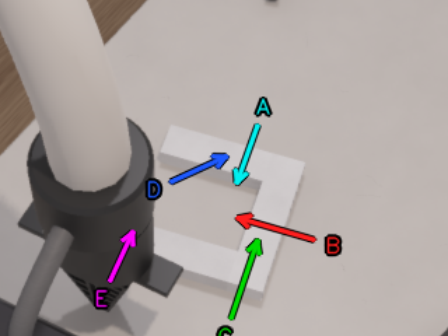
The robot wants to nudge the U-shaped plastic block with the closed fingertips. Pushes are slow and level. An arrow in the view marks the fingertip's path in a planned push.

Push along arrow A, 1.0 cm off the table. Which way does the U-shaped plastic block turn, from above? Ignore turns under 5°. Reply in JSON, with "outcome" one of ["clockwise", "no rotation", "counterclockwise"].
{"outcome": "no rotation"}
